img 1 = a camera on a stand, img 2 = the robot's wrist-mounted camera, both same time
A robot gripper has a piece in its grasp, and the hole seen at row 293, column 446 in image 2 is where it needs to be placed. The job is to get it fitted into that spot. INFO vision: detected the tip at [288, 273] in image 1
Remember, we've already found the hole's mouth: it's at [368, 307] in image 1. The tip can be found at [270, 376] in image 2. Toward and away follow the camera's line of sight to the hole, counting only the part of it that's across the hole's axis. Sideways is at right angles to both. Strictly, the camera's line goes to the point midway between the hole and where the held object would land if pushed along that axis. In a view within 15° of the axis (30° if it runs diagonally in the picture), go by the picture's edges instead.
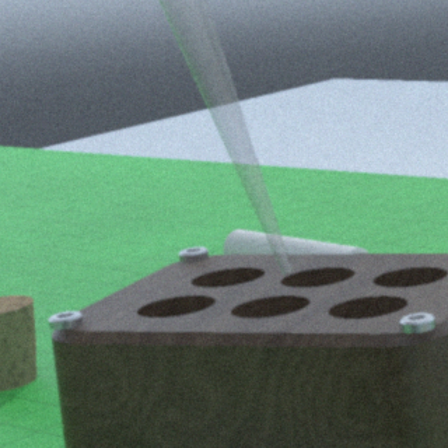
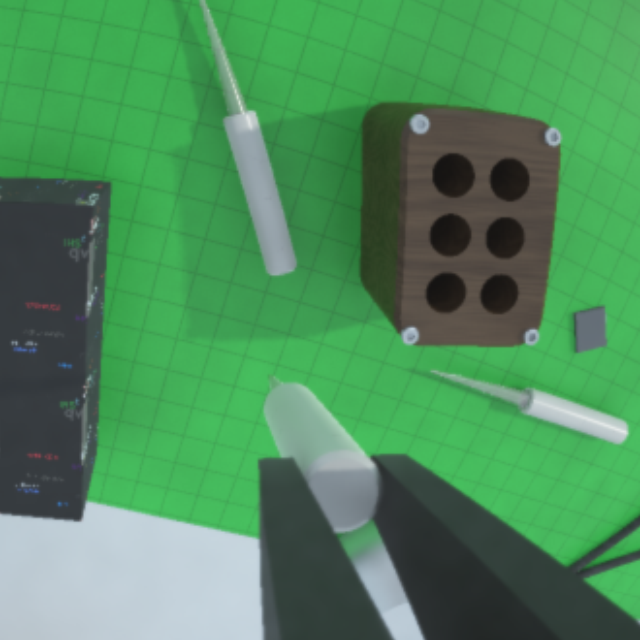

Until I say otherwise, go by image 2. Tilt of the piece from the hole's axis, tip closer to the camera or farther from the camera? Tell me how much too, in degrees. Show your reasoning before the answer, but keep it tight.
Tip at [270, 376]
50 mm back along its center line: [288, 406]
If it were straight, that would be at [290, 460]
The difference has a component of 43.4 px closer to the camera
At about 3.59 px/mm, that's 43.4 / 3.59 = 12.1 mm
Its rear end leans asin(12.1 / 50) = 14° that way, so its tip points farther from the camera
So: farther, 14°
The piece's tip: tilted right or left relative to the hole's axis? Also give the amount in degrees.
left, 9°
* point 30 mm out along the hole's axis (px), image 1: [352, 153]
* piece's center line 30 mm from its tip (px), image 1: [216, 86]
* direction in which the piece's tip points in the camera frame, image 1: [0.35, 0.94, 0.04]
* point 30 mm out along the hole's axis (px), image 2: [477, 323]
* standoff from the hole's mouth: 25.0 mm
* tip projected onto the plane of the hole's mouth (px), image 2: [262, 346]
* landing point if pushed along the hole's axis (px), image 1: [305, 433]
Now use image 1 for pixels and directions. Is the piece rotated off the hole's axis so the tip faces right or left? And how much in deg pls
right, 15°
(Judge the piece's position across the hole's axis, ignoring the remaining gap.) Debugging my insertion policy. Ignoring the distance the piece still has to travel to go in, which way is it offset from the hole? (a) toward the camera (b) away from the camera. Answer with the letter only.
a
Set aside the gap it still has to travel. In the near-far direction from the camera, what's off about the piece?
It's too near the camera.
